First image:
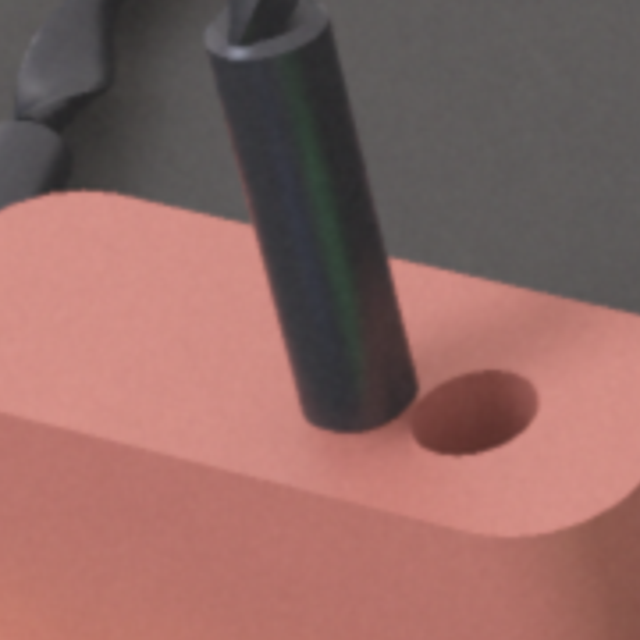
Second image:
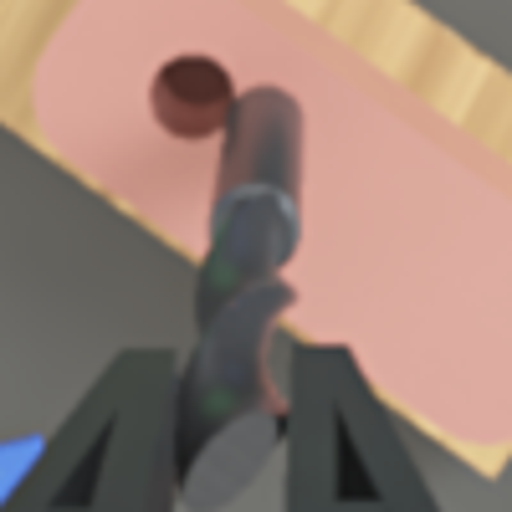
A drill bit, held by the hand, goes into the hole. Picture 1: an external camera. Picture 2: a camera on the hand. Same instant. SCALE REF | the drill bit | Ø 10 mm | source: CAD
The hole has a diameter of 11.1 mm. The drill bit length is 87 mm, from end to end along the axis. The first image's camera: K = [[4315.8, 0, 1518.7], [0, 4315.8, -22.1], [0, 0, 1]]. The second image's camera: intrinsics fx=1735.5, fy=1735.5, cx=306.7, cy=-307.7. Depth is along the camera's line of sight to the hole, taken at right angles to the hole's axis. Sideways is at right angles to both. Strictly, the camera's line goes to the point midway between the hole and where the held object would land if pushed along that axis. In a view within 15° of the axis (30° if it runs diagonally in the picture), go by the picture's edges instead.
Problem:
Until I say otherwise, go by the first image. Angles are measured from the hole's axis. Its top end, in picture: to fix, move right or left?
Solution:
left

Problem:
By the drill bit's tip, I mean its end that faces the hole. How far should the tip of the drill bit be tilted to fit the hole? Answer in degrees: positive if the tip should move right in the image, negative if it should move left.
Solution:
+2°

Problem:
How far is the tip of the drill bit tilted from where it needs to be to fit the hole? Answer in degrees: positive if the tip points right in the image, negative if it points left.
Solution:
-2°

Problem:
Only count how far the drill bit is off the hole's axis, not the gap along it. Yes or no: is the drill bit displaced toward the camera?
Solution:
No

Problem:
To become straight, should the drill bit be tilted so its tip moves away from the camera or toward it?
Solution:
It should be tilted so its tip moves away from the camera.

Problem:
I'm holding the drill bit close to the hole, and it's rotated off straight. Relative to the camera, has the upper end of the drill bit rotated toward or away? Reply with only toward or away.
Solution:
away

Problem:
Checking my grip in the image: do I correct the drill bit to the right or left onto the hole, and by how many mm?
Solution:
Right, 8.8 mm

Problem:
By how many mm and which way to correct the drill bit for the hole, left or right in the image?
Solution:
8.8 mm right

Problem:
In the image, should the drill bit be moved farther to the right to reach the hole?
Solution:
Yes
